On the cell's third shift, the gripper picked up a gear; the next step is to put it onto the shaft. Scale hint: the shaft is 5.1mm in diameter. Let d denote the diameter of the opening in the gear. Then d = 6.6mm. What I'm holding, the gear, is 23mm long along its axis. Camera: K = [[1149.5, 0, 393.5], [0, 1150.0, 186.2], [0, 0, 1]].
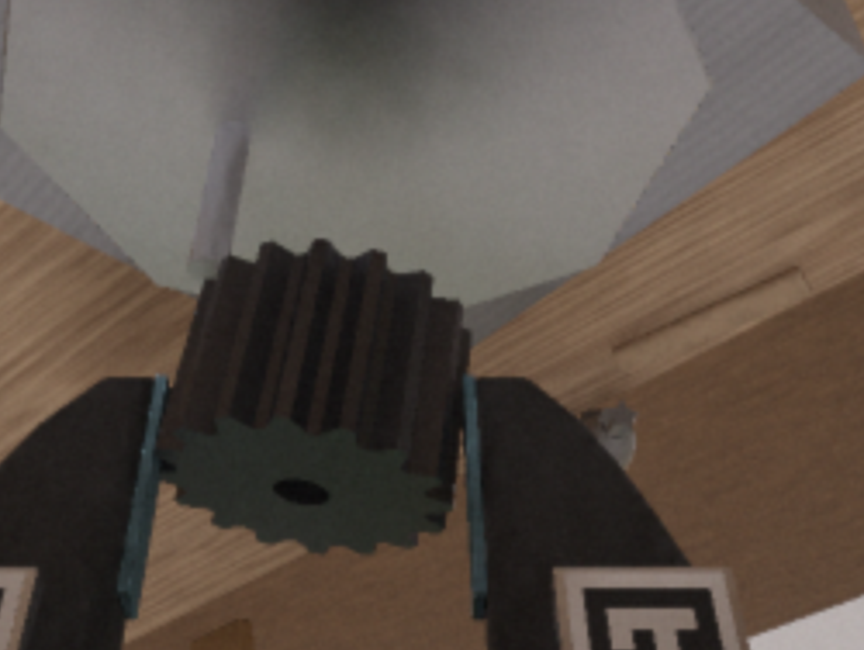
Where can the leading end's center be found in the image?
(335, 322)
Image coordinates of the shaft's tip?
(206, 271)
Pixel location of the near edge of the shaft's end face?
(207, 258)
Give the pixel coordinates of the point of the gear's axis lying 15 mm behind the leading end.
(314, 428)
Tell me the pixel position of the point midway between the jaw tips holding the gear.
(316, 388)
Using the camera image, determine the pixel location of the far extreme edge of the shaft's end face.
(205, 284)
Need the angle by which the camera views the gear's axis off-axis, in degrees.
58
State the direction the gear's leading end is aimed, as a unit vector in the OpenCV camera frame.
[0.14, -0.76, 0.63]
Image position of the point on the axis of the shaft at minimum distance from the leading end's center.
(202, 296)
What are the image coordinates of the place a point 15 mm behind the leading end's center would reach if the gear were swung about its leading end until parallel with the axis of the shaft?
(327, 422)
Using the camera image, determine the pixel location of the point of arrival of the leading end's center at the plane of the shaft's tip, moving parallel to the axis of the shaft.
(337, 298)
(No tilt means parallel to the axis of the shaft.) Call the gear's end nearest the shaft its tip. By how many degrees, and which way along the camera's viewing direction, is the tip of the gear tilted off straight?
7° toward the camera
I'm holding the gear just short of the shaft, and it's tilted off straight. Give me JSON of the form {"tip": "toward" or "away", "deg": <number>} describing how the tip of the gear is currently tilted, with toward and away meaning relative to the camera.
{"tip": "toward", "deg": 7}
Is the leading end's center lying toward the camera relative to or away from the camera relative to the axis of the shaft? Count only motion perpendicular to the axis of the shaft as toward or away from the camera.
Away
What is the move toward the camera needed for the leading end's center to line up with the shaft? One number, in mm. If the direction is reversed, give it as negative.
1.9
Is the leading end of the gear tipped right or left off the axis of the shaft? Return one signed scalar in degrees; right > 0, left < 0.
5
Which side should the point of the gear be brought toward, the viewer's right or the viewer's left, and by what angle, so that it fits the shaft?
The viewer's left, 5°
